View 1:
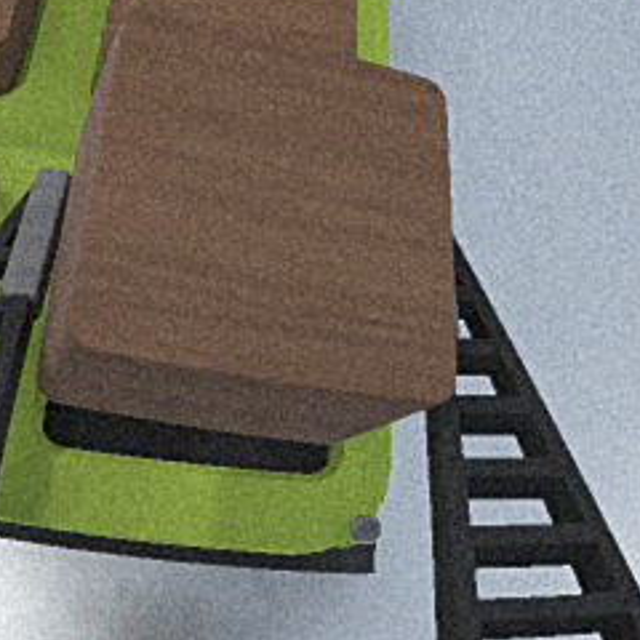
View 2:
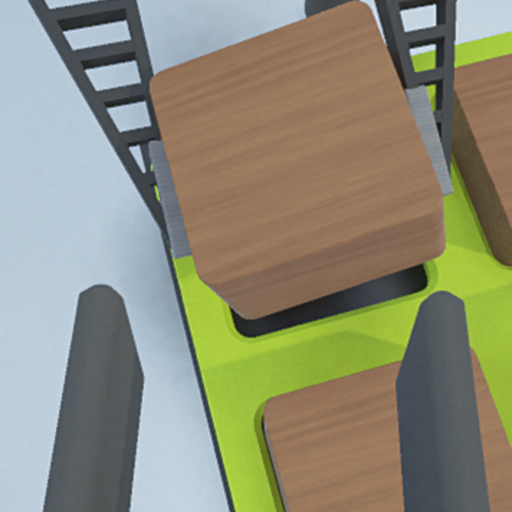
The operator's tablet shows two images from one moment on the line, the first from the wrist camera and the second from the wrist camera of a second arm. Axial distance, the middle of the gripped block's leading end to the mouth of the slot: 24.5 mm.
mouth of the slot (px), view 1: (199, 322)
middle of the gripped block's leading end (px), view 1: (211, 275)
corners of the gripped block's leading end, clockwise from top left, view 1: (85, 106), (355, 173), (348, 447), (32, 398)
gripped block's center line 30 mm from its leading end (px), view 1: (268, 214)
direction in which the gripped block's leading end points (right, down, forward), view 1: [-0.35, 0.48, 0.80]
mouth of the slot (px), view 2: (308, 219)
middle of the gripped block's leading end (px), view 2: (312, 191)
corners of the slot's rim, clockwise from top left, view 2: (188, 157), (372, 111), (436, 285), (238, 340)
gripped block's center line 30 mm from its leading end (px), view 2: (293, 149)
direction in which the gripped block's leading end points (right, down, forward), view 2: [0.20, 0.33, 0.92]
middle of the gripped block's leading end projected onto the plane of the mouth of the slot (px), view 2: (309, 223)
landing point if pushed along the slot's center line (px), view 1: (200, 317)
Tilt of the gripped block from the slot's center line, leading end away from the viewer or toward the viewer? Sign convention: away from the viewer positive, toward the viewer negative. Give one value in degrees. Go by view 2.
4
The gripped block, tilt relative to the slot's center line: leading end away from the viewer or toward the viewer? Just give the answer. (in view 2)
away
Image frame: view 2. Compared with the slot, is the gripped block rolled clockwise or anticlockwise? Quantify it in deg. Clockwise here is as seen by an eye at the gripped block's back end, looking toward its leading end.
0°
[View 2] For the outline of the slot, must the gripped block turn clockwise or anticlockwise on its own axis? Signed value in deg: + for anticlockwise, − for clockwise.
0
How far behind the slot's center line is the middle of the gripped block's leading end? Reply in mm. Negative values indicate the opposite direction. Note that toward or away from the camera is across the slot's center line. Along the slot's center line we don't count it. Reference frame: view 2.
-1
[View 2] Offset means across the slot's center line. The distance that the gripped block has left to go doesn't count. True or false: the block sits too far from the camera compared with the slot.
False
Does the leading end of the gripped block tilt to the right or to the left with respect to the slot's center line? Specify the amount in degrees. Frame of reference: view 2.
right, 11°
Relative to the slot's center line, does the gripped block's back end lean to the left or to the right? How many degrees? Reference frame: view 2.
left, 11°
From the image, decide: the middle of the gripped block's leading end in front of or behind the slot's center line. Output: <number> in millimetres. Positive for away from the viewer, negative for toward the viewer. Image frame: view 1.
1
